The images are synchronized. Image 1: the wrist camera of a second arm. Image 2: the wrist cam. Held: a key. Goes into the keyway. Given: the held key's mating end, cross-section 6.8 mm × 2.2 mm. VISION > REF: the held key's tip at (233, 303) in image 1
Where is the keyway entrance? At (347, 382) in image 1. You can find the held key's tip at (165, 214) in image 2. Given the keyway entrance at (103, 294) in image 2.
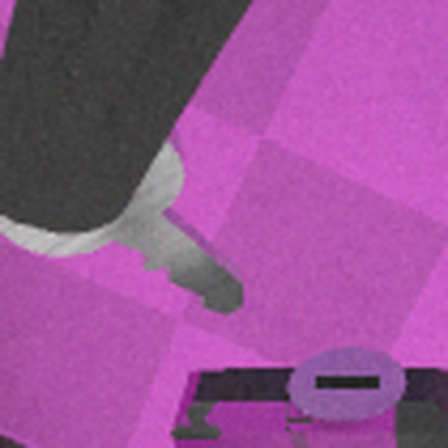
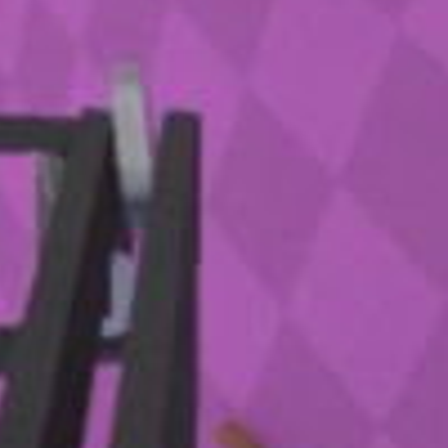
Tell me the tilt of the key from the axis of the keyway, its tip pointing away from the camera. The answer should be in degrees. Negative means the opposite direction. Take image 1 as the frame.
17

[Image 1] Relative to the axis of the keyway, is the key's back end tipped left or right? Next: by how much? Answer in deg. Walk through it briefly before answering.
Tip at (233, 303)
10 mm back along its center line: (179, 258)
If it were straight, that would be at (222, 227)
The difference has a component of 45.5 px left
At about 9.45 px/mm, that's 45.5 / 9.45 = 4.8 mm
Its back end leans asin(4.8 / 10) = 29° that way, so its tip points right
=> 29° left

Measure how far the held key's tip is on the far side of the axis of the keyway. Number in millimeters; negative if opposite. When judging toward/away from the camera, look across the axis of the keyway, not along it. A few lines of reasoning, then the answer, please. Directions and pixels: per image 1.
Image 1: tip at (233, 303), keyway at (347, 382)
Image 2: tip at (165, 214), keyway at (103, 294)
Let g be the gap along the axis, d the offset away from image 1's camera, and s the offset to the right in image 1
s ≈ -11.3 mm
In image 1 it looks 10.0 mm out along the axis: 0.78 g + 0.62 d + 0.04 s = 10.0
In image 2 it looks 13.6 mm across the axis (right is positive): 0.89 d - 0.45 s = 13.6
Solving: g = 5.8 mm, d = 9.6 mm
=> 9.6

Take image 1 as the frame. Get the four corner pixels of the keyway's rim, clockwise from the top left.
(316, 376), (380, 376), (379, 389), (313, 389)

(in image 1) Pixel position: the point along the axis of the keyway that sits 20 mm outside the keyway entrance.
(334, 223)

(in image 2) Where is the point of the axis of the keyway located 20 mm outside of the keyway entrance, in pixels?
(139, 338)

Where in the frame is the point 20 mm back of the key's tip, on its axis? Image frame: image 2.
(149, 176)

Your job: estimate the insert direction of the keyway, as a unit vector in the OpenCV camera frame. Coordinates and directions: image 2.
[-0.37, -0.10, 0.92]

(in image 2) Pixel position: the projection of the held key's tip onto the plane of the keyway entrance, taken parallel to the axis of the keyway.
(153, 205)

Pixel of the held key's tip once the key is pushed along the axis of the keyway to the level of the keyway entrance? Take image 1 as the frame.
(240, 344)

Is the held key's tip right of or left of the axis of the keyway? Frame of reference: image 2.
right
